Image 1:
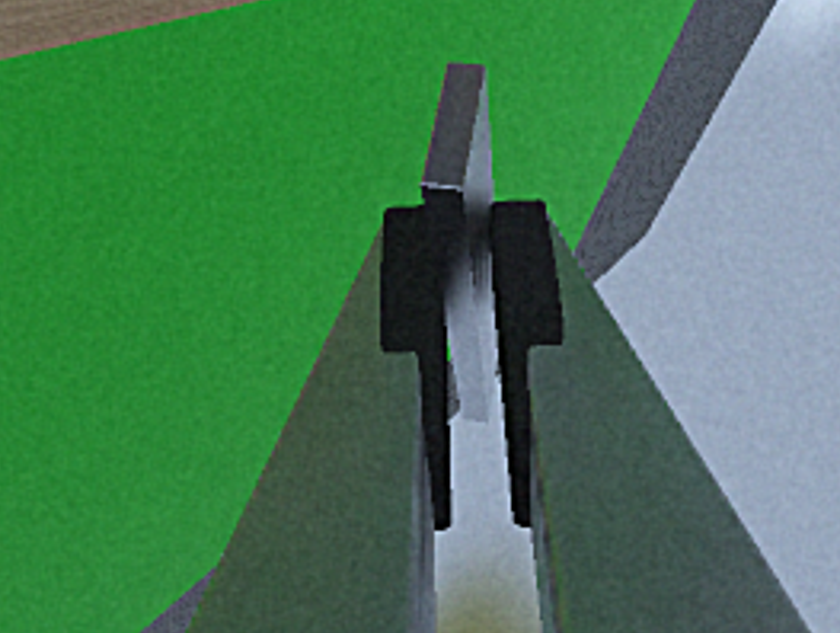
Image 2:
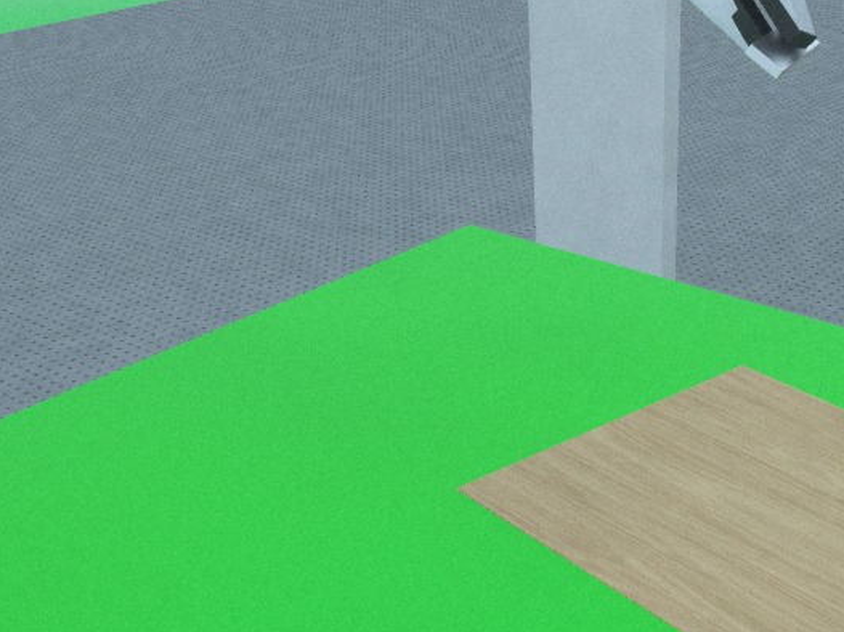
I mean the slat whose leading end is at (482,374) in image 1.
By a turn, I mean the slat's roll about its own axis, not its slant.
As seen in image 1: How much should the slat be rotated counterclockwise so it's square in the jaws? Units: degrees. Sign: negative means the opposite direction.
12

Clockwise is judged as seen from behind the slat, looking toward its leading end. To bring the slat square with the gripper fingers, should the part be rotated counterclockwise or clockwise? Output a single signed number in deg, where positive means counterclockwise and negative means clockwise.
12

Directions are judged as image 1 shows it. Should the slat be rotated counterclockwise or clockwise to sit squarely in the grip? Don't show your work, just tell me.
Counterclockwise

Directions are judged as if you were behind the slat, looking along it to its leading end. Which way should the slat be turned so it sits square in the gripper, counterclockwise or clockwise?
Counterclockwise
